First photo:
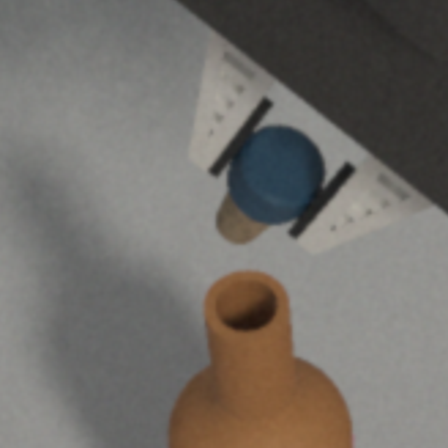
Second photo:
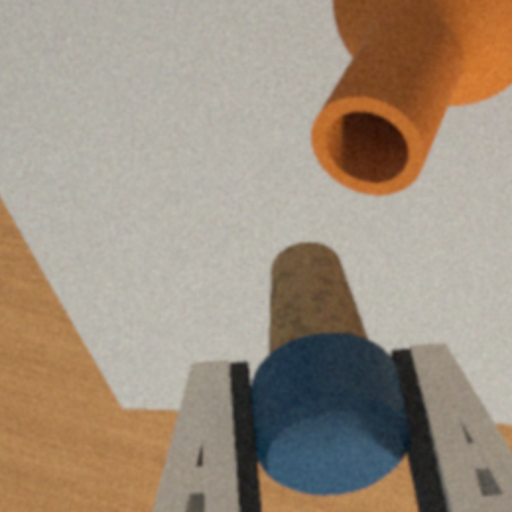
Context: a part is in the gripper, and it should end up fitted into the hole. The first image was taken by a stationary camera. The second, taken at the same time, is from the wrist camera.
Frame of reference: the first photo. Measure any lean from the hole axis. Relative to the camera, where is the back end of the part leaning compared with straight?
Toward the camera

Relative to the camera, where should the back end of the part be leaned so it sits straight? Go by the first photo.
Away from the camera

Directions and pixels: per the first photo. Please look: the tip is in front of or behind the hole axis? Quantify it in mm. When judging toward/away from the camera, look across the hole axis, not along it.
0.1 mm in front
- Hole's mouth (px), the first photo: [246, 305]
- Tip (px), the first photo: [237, 223]
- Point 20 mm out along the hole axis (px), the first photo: [240, 246]
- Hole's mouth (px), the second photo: [367, 147]
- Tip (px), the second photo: [306, 269]
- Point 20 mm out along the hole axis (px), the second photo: [325, 230]
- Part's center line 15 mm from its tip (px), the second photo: [319, 355]
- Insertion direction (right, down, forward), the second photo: [0.35, -0.74, 0.57]
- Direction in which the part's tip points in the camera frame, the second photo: [-0.07, -0.77, 0.63]
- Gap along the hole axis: 27.9 mm
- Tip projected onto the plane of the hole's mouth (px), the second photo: [367, 148]
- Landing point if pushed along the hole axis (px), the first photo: [246, 306]
